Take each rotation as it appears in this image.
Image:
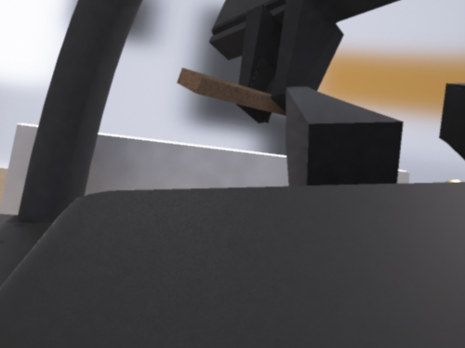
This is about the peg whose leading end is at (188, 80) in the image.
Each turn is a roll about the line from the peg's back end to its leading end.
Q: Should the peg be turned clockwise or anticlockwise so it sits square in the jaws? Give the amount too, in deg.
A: Anticlockwise, 28 deg
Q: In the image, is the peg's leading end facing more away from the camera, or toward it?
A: Toward
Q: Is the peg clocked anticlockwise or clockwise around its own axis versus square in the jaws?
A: Clockwise
